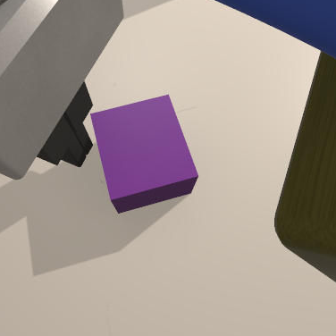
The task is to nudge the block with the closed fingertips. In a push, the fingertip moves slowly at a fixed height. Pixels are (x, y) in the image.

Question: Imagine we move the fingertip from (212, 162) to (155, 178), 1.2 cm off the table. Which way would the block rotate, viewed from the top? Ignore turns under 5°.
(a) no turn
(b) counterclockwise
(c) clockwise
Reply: c

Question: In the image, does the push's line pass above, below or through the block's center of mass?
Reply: Below it

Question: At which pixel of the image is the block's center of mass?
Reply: (142, 155)
